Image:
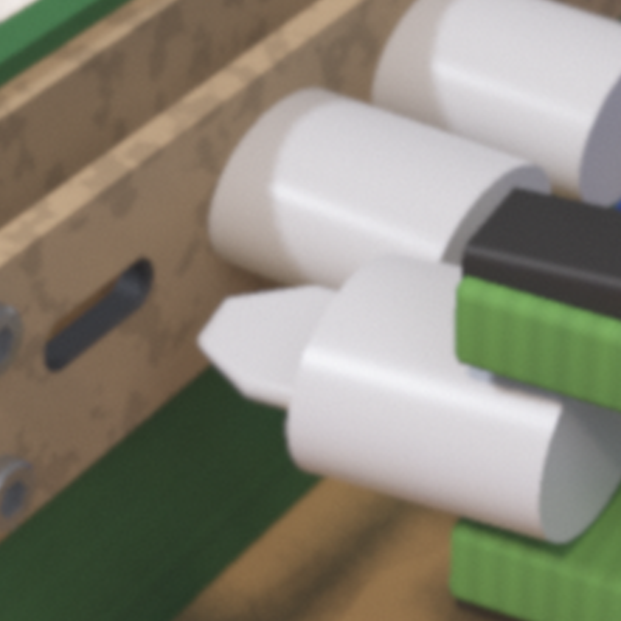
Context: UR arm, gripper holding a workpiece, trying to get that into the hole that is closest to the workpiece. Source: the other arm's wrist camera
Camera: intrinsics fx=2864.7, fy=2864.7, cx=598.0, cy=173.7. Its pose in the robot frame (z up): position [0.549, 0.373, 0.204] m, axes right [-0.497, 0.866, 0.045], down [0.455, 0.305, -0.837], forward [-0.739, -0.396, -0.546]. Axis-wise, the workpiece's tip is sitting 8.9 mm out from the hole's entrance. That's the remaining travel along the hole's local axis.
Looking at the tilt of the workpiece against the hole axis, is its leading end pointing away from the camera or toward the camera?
away
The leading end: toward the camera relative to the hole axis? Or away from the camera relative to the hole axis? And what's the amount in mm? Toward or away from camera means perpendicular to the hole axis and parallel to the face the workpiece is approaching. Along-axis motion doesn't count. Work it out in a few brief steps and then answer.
Leading end at [214, 322], hole at [99, 314]
Gap along the axis ≈ 8.9 mm
Pushed straight in, it lands at [130, 289]
Its miss has a component of 18.9 px away from the camera
Scale that way ≈ 6.07 px/mm
Offset = 18.9 / 6.07 = 3.1 mm
Answer: away, 3.1 mm
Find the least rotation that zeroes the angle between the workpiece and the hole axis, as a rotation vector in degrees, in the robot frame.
[-6, 0, -2]
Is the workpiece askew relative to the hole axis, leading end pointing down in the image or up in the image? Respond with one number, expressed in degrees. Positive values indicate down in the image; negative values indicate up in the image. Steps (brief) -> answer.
Leading end at [214, 322]
30 mm back along its center line: [519, 404]
If it were straight, that would be at [513, 442]
The difference has a component of 37.0 px up in the image
At about 12.32 px/mm, that's 37.0 / 12.32 = 3.0 mm
Its back end leans asin(3.0 / 30) = 6° that way, so its leading end points down in the image
Answer: 6
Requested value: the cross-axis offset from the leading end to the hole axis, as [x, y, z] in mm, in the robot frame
[4.3, 0.0, -0.1]
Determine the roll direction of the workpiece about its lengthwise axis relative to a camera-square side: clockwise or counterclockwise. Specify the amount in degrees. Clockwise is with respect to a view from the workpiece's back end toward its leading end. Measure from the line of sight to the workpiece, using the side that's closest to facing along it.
clockwise, 36°
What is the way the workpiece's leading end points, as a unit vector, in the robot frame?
[0.04, -0.99, -0.10]
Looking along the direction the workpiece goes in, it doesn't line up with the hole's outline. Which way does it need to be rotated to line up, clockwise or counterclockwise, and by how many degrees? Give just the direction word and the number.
clockwise 15
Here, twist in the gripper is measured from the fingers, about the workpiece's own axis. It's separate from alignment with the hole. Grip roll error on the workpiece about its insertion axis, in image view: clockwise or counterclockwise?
counterclockwise
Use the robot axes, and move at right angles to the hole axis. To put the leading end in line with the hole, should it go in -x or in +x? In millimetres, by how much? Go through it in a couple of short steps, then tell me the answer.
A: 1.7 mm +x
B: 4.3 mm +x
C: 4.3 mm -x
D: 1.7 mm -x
Move down in the image ≈ 3.0 mm, along [0.68, 0.00, -0.73]
Move away from the camera ≈ -3.1 mm, along [-0.73, 0.00, -0.68]
x: 3.0 × 0.68 + -3.1 × -0.73 = 4.3 mm
Answer: B
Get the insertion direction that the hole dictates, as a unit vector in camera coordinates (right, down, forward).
[-0.87, -0.30, 0.40]
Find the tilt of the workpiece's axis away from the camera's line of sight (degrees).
58°
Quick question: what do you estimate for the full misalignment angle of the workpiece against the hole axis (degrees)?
6°
